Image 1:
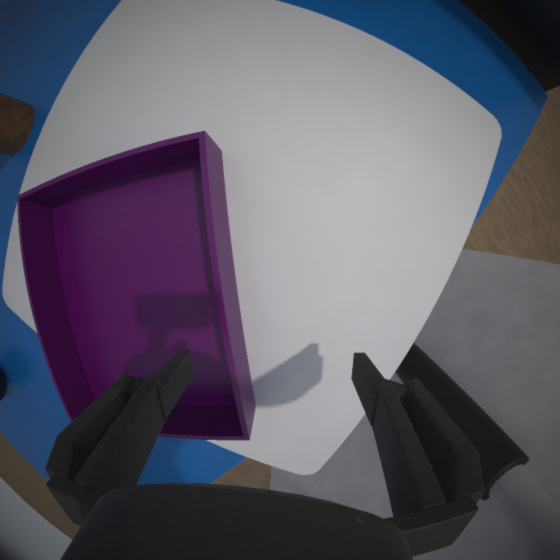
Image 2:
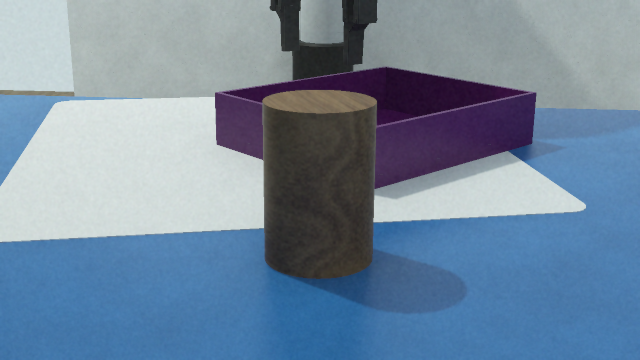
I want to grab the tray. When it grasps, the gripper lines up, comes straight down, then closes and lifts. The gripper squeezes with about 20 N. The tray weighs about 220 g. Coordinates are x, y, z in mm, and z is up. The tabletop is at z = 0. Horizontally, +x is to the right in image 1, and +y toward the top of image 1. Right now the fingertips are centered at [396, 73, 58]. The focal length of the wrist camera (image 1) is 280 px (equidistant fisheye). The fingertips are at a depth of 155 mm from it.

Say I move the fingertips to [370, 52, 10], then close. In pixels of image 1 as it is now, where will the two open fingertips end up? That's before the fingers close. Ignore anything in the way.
[182, 357] and [302, 361]

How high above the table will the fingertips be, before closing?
10 mm

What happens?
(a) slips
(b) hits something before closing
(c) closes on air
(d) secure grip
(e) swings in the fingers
d

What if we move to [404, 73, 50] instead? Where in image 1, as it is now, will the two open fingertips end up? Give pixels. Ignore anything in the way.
[207, 358] and [361, 359]

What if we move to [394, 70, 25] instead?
[203, 345] and [338, 347]

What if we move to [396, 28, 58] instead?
[200, 421] and [345, 424]

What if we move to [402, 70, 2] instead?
[221, 335] and [343, 336]
